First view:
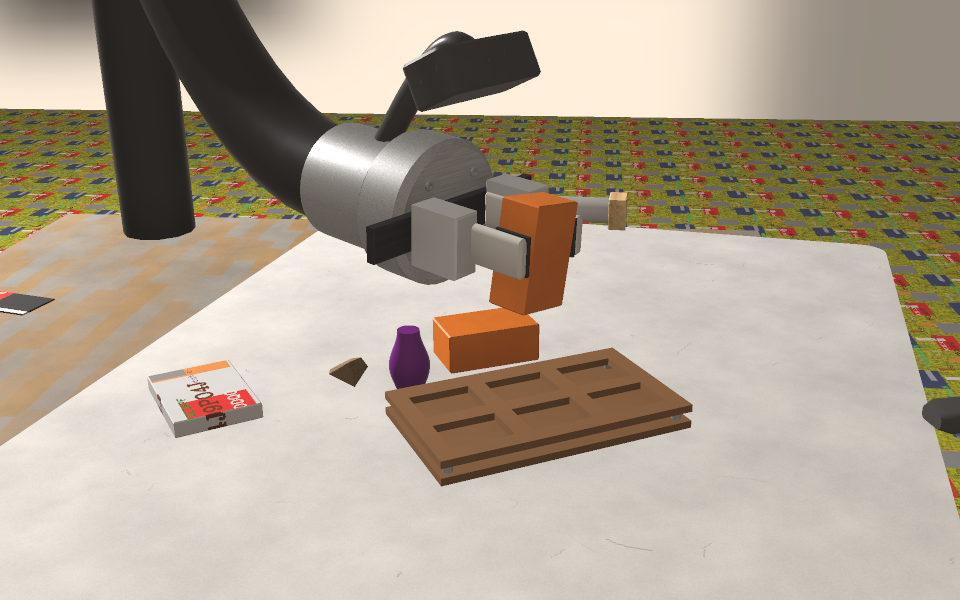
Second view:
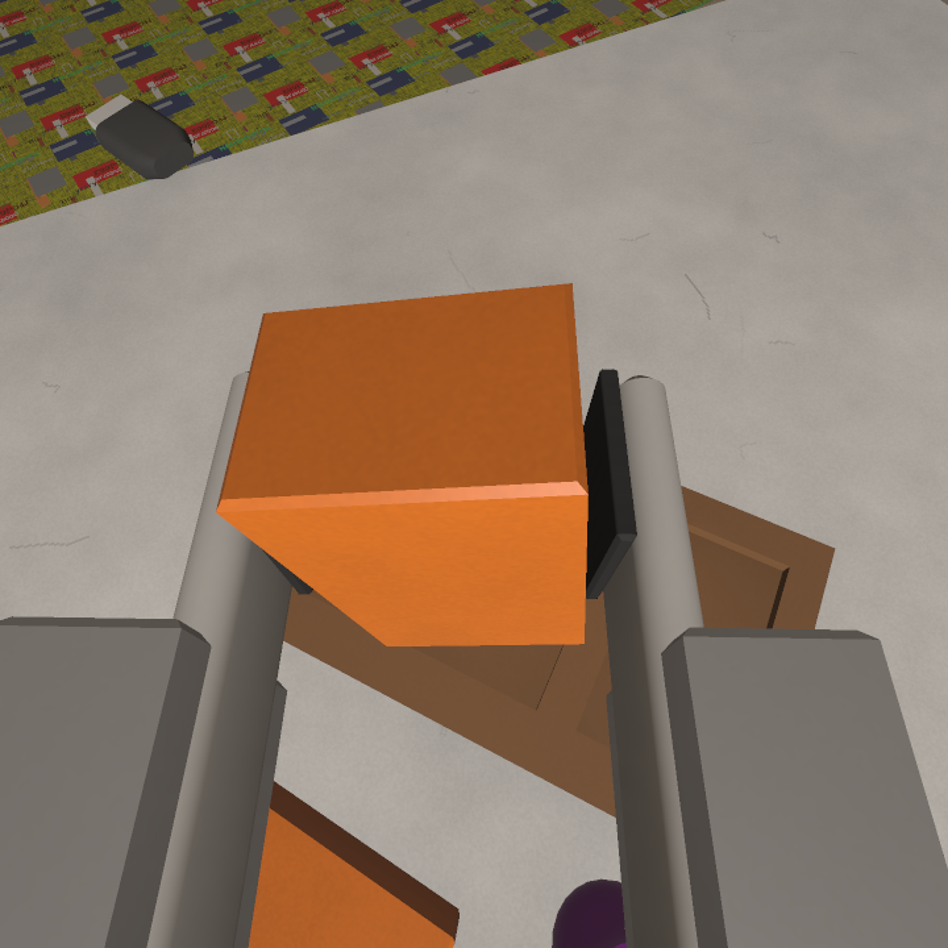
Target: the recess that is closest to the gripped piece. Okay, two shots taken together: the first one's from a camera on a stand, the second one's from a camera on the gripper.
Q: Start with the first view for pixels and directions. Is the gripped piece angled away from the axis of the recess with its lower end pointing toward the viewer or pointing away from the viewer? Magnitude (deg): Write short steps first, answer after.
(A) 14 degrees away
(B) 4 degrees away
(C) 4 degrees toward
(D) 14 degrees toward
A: If it were straight, the gripped piece would be seen about 69° from end-on
It's seen about 73° from end-on
Its tail end leans 73 - 69 = 4° away from the viewer, so its lower end points toward the viewer
So: C
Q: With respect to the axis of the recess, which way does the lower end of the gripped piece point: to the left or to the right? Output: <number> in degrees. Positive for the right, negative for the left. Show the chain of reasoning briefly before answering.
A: Lower end at (525, 304)
50 mm back along its center line: (539, 207)
If it were straight, that would be at (526, 208)
The difference has a component of 13.1 px to the right
At about 2.06 px/mm, that's 13.1 / 2.06 = 6.4 mm
Its tail end leans asin(6.4 / 50) = 7° that way, so its lower end points to the left
So: -7
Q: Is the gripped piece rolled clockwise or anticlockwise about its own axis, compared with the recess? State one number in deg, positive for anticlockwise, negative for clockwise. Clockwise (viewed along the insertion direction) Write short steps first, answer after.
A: Across its lower end, its midline runs from (509, 298) to (541, 310)
Matched to the recess, that would run from (516, 298) to (534, 311)
So it's rolled about 25° anticlockwise
So: 25
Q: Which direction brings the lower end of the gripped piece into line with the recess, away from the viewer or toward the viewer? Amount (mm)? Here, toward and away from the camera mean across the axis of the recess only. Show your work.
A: Lower end at (525, 304), recess at (522, 386)
Gap along the axis ≈ 44.8 mm
Pushed straight in, it lands at (524, 385)
Its miss has a component of 0.8 px away from the viewer
Scale that way ≈ 0.85 px/mm
Offset = 0.8 / 0.85 = 0.9 mm
So: toward, 0.9 mm
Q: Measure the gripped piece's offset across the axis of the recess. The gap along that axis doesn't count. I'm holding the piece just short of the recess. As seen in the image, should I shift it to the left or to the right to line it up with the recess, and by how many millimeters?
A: To the left, 1.2 mm
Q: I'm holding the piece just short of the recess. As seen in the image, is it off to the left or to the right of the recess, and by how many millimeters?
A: To the right, 1.2 mm
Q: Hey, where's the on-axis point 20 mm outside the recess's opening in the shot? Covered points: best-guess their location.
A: (522, 350)
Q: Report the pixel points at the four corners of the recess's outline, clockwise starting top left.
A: (484, 382), (540, 371), (560, 389), (503, 401)
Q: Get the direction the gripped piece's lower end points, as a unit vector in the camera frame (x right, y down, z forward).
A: [-0.12, 0.95, 0.30]
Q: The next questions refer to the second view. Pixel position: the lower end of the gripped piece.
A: (484, 578)
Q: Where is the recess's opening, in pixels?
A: (492, 629)
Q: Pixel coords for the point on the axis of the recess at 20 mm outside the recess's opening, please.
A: (493, 611)
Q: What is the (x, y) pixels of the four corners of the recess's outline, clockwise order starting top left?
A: (453, 556), (576, 614), (536, 710), (407, 645)
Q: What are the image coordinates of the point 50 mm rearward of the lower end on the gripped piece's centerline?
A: (413, 413)
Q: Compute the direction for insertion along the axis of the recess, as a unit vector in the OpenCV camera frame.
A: [0.02, 0.41, 0.91]
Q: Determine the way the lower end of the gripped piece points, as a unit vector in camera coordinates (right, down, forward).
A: [0.15, 0.46, 0.87]
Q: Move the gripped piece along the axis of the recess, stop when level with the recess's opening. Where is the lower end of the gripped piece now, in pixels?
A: (486, 628)
